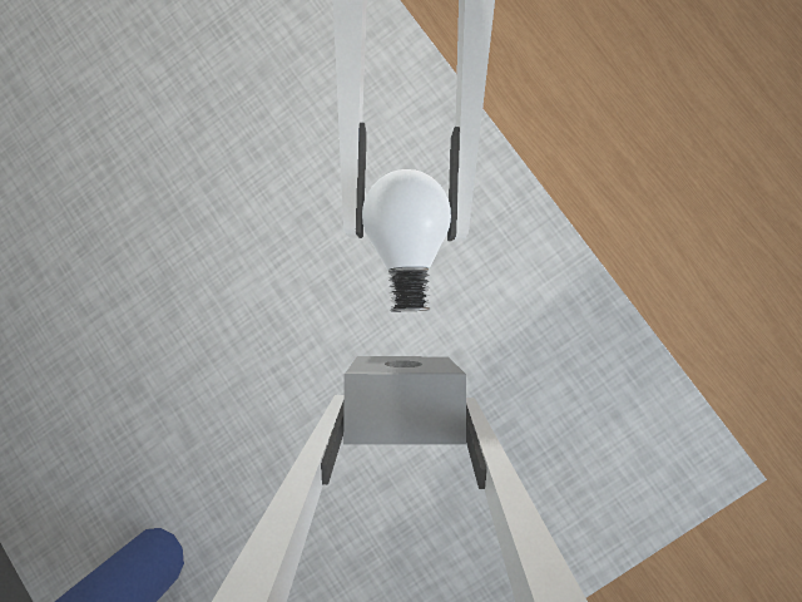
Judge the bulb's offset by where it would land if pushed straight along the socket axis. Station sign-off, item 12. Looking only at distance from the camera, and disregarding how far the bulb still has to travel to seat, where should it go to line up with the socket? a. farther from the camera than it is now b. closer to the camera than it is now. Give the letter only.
a
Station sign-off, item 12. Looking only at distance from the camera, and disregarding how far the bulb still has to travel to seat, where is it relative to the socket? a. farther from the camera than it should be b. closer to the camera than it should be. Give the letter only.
b
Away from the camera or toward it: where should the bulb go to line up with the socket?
Away from it
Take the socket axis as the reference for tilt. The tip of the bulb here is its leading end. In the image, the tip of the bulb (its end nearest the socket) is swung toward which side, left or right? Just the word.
right
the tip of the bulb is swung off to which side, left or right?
right
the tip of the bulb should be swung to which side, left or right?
left
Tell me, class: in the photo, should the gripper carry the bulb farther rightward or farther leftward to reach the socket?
It should carry it farther leftward.
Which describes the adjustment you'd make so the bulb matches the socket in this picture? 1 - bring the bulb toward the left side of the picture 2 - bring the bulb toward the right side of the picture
1
